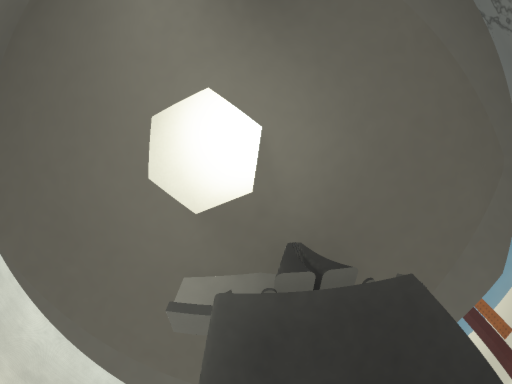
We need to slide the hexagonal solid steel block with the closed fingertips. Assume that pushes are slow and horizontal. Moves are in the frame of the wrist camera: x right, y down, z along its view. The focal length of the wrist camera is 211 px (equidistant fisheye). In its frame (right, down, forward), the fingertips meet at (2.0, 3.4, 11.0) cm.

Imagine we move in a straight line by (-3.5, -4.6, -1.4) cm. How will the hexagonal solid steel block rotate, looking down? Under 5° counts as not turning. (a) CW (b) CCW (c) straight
c

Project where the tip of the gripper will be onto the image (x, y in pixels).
(224, 164)
